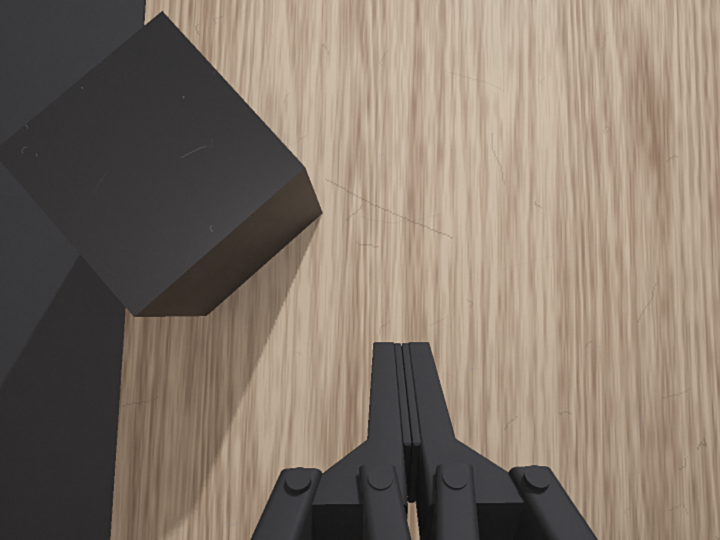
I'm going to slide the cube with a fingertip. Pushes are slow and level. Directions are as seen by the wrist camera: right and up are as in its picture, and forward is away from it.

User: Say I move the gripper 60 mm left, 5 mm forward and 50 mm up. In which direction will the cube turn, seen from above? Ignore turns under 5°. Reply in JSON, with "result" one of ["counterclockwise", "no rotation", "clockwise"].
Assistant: {"result": "no rotation"}

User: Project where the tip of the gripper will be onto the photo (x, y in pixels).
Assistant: [183, 187]
